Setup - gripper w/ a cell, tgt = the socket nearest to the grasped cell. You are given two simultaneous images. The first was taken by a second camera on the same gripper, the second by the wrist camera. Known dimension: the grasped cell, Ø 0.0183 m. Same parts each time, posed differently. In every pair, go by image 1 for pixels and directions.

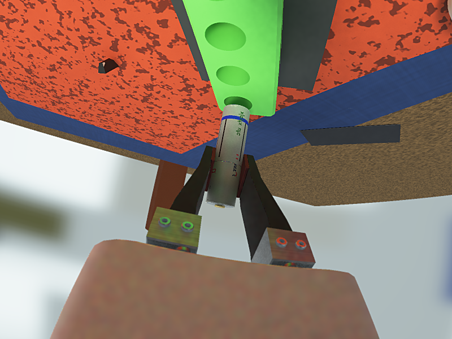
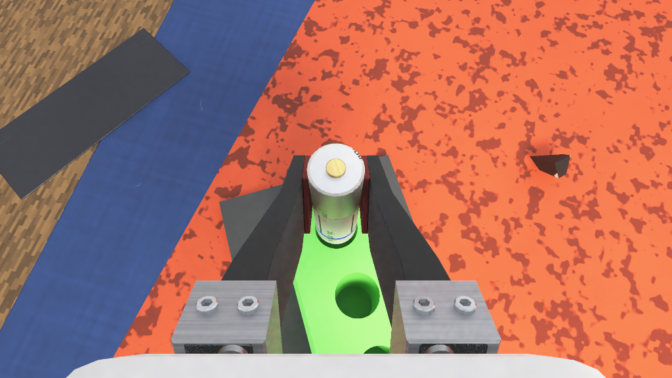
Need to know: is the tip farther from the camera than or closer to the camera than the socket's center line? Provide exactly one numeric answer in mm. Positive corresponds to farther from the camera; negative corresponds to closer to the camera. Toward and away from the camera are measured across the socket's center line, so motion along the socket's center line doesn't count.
0
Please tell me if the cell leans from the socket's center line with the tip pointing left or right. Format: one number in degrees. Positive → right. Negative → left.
-0.1

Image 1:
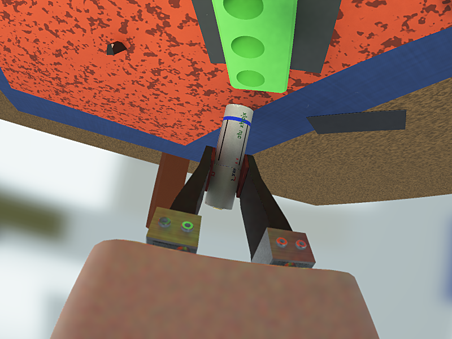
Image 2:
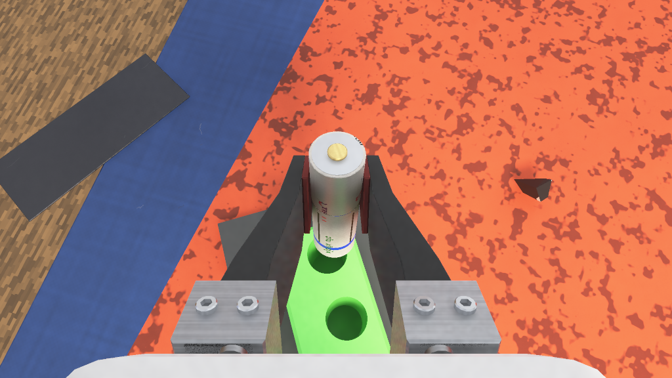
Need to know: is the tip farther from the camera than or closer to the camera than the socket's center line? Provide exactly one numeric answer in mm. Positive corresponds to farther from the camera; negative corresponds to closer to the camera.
1
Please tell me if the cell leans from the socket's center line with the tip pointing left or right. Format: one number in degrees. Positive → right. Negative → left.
2.6

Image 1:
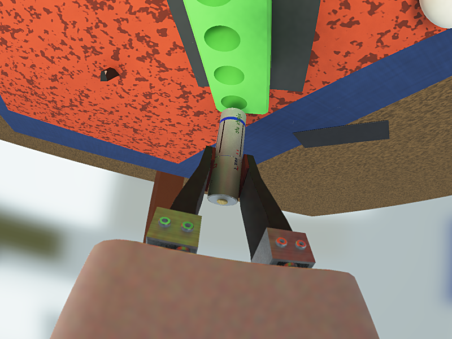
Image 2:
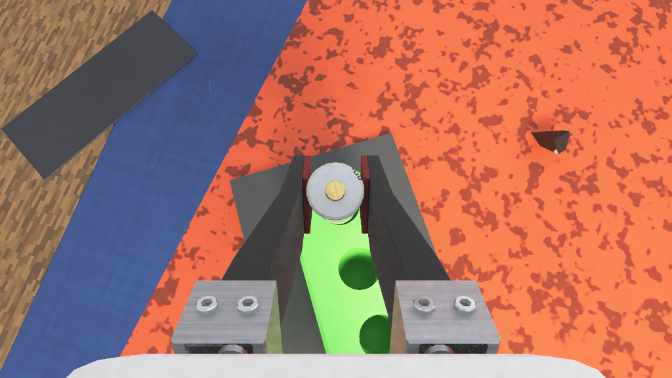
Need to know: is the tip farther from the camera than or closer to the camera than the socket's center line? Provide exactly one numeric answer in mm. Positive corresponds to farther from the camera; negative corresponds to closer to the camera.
-3
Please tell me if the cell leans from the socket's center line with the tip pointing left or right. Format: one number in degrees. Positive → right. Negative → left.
-0.2

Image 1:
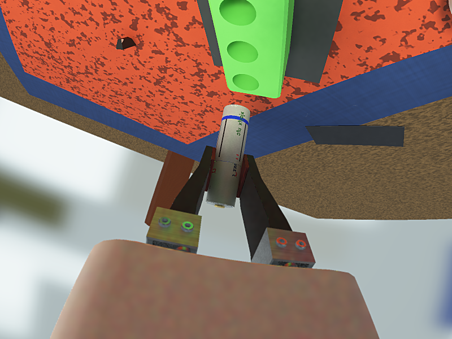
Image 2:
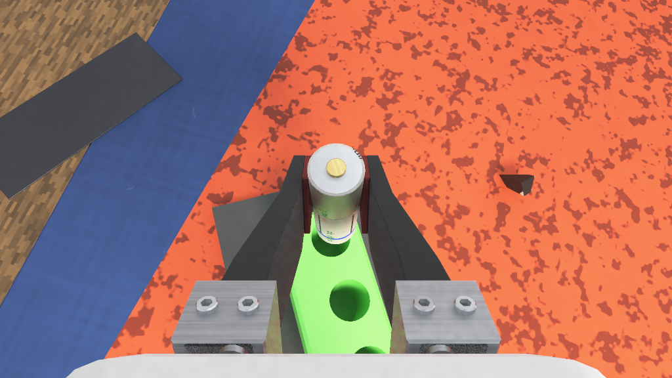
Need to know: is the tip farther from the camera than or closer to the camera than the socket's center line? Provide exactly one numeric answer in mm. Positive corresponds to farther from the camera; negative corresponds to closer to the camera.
0
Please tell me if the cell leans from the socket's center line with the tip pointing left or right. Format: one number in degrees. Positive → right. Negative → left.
-5.6

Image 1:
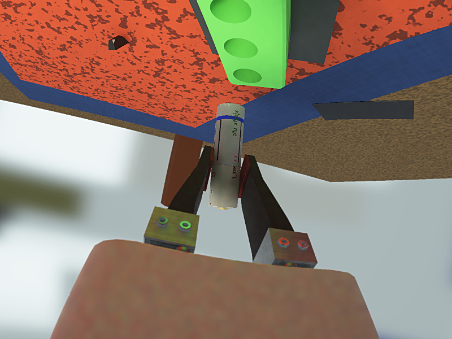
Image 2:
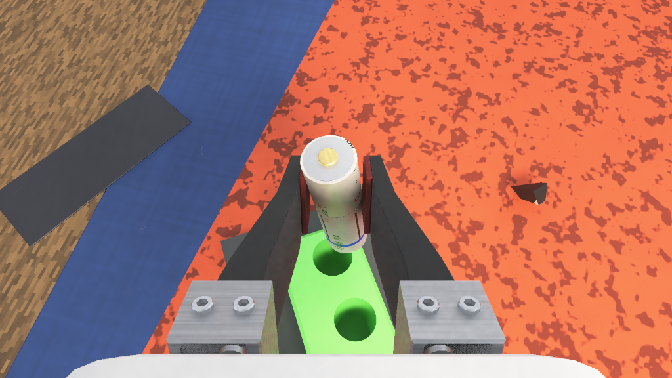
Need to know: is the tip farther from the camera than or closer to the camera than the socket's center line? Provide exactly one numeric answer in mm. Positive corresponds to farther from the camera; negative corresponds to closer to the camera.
1
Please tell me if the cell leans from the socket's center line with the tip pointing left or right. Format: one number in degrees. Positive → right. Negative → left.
-6.0

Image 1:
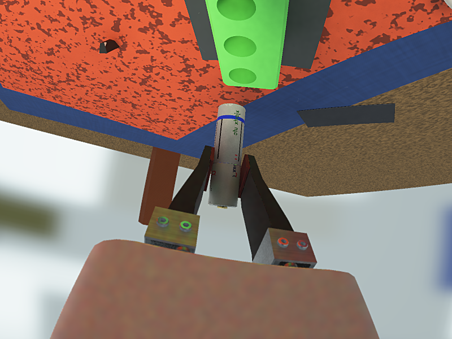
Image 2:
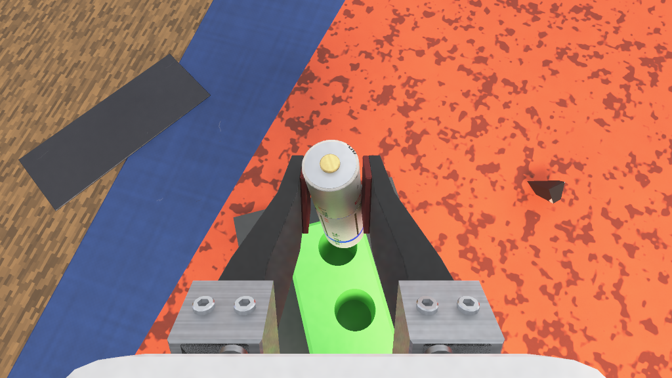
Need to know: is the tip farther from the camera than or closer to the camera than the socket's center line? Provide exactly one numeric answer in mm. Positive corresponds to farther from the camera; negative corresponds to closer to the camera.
1
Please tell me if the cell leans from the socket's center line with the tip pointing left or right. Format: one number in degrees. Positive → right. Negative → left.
-3.0
